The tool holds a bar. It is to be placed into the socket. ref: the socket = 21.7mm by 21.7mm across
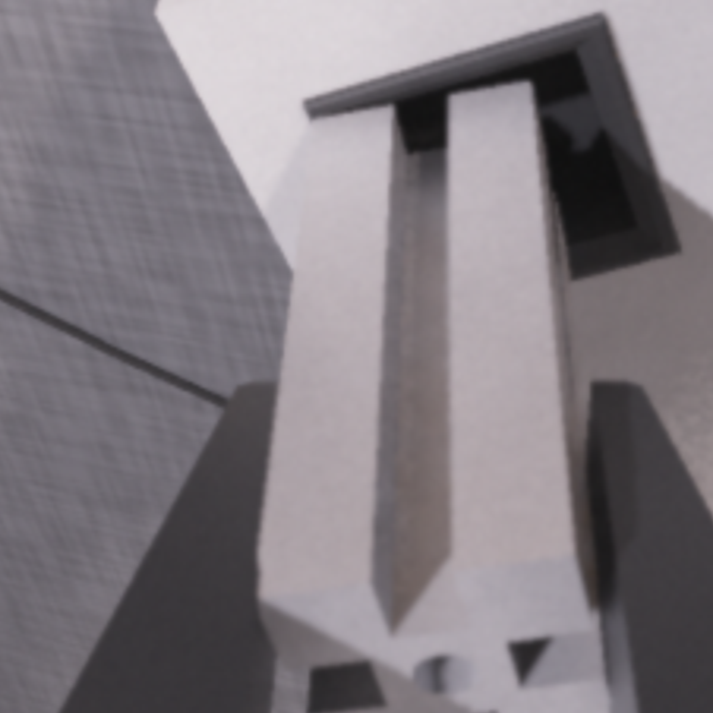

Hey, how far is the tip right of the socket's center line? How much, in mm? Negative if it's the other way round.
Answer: -5.2
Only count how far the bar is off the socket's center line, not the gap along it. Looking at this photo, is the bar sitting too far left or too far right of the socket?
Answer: It's sitting too far left.
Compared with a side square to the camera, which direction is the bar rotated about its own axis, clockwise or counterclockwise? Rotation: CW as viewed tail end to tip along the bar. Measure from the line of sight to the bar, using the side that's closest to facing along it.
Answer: Counterclockwise
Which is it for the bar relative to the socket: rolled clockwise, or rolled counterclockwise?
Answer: Clockwise
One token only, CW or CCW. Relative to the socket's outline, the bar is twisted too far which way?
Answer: CW
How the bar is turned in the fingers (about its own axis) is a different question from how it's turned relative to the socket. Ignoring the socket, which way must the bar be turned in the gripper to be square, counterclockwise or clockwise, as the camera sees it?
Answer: It must be turned clockwise in the gripper.
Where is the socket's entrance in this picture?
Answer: x=499, y=184
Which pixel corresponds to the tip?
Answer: x=443, y=187
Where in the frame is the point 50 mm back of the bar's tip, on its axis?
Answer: x=445, y=651
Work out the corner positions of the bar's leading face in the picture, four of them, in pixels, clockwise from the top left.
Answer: x=313, y=119, x=530, y=81, x=566, y=250, x=365, y=283
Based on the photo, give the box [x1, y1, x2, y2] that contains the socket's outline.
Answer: [348, 59, 641, 295]
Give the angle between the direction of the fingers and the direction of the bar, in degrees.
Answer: 0°
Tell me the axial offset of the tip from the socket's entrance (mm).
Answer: 0.1 mm
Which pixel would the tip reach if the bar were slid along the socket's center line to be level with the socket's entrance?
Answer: x=443, y=186
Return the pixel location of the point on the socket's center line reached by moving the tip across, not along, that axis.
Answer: x=499, y=185
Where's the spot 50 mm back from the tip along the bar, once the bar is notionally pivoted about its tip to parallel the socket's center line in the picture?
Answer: x=445, y=651
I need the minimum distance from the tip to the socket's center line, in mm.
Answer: 5.2 mm
